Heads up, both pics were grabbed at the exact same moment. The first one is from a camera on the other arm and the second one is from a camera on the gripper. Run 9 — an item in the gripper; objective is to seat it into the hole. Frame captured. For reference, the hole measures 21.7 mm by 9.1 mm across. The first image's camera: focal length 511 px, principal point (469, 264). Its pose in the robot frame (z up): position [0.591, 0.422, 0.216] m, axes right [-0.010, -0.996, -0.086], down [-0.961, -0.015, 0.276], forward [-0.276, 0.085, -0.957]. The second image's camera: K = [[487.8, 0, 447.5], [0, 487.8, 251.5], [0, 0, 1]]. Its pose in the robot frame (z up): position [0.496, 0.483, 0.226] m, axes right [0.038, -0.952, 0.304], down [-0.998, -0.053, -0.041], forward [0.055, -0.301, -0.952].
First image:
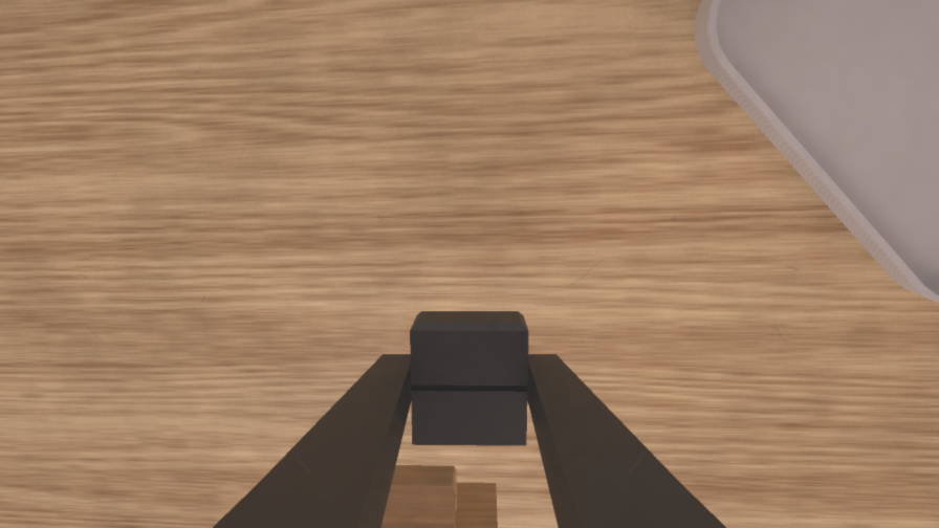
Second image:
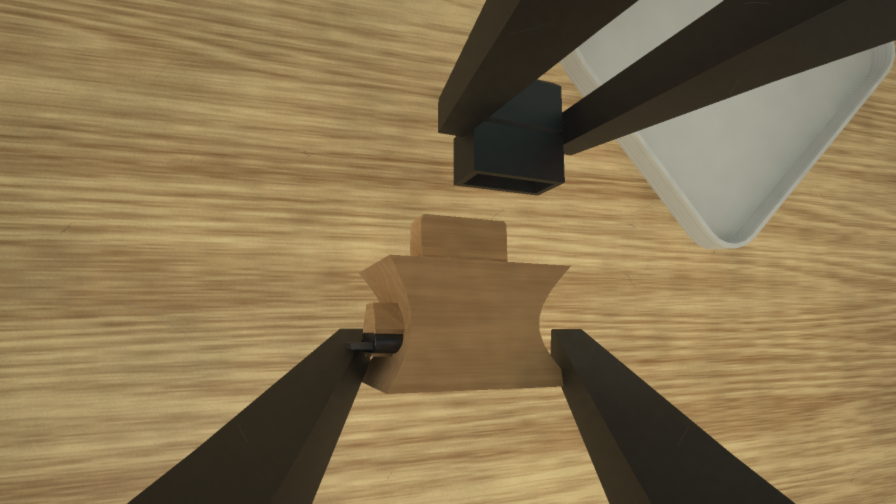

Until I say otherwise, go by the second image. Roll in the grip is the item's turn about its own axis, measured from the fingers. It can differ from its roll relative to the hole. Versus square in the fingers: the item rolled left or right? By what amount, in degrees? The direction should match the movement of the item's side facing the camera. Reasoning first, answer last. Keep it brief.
Across its leading end, its midline runs from (418, 217) to (496, 224)
Square in the fingers, that would run from (416, 221) to (500, 221)
So it's rolled about 23° right
So: Right, 23°
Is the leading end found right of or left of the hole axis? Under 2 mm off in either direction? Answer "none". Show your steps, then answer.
Leading end at (458, 221), hole at (508, 184)
Gap along the axis ≈ 11.1 mm
Pushed straight in, it lands at (458, 177)
Its miss has a component of 50.1 px left
Scale that way ≈ 4.0 px/mm
Offset = 50.1 / 4.0 = 12.5 mm
So: Left
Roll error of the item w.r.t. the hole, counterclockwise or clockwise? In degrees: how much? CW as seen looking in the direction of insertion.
Counterclockwise, 1°
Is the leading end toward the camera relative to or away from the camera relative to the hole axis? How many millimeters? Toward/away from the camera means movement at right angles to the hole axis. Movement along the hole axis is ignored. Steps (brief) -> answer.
The second image: leading end at (458, 221), hole at (508, 184)
The first image: leading end at (410, 474), hole at (469, 431)
Let g be the gap along the axis, d the offset away from the second image's camera, and s the offset to the right in the second image
s ≈ -12.5 mm
In the second image it looks 8.5 mm out along the axis: 0.96 g + 0.3 d + 0.02 s = 8.5
In the first image it looks 9.8 mm out along the axis: 0.89 g - 0.41 d + 0.21 s = 9.8
Solving: g = 11.1 mm, d = -6.3 mm
So: Toward, 6.3 mm
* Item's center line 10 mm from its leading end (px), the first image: (411, 513)
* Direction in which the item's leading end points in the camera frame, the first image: [0.00, -0.99, -0.16]
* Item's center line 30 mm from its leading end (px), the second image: (458, 348)
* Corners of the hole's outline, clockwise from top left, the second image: (462, 184), (477, 173), (554, 183), (535, 193)
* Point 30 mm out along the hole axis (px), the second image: (510, 301)
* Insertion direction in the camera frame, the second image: [0.00, -0.99, 0.16]
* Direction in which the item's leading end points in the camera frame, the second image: [0.00, -0.99, 0.16]
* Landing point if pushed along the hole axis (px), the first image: (409, 431)
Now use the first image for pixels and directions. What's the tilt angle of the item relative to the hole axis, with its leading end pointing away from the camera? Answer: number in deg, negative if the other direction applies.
0
